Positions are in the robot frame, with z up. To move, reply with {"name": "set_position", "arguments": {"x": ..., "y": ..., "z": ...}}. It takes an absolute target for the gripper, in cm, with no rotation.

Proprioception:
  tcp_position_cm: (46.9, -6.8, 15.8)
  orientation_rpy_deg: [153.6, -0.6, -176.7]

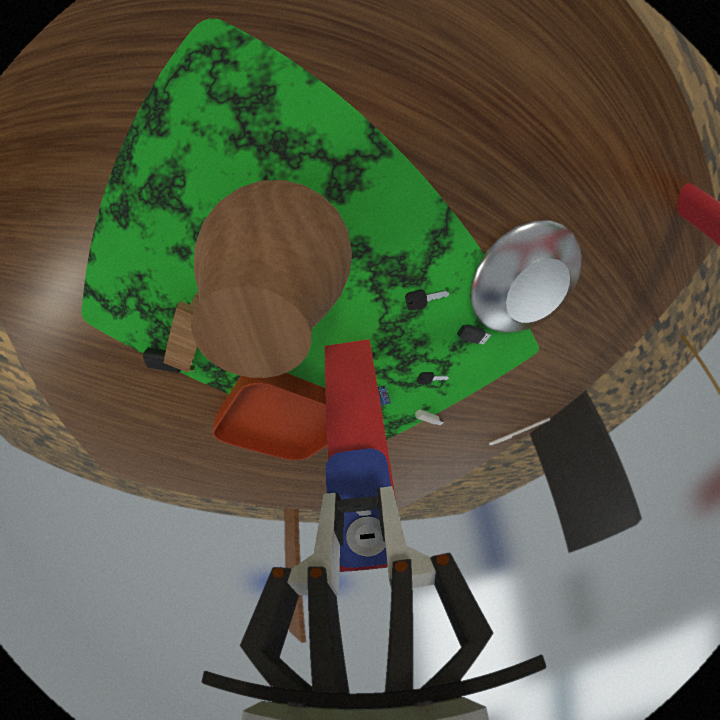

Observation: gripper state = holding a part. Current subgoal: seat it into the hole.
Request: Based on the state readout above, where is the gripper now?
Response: (46.9, -6.8, 15.8)
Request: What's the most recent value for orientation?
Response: [153.6, -0.6, -176.7]
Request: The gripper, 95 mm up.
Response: {"name": "set_position", "arguments": {"x": 46.9, "y": -6.8, "z": 25.3}}
